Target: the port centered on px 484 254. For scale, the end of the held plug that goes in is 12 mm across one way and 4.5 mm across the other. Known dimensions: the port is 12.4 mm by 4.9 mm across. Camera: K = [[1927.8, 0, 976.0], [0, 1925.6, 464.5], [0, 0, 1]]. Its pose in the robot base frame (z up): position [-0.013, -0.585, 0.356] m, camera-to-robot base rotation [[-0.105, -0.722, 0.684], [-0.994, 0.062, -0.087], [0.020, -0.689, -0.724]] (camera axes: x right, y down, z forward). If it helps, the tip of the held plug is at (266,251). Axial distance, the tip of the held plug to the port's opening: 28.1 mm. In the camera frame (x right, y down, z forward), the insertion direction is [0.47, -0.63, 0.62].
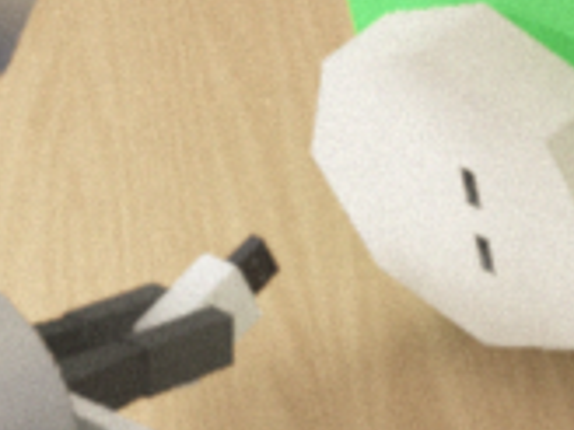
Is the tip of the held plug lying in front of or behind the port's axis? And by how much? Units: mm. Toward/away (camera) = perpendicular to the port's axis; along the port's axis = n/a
Behind, 28 mm
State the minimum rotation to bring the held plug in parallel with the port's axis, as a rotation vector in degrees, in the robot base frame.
[5, 7, 0]
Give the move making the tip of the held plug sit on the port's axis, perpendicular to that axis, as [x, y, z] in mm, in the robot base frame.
[-24.9, -37.0, -3.2]
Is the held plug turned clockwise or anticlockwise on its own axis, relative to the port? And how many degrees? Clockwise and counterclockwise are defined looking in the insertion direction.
Can't tell exactly from this view: somewhere between 7° clockwise and 25° anticlockwise. A closer look or another angle would help.
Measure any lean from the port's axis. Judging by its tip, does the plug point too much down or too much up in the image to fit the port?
up
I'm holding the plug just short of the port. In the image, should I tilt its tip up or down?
Down
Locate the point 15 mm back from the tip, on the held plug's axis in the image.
(226,292)
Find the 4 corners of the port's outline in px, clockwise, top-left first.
(472,232), (488,238), (496,276), (481,270)
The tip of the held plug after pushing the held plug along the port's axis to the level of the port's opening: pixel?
(342,189)
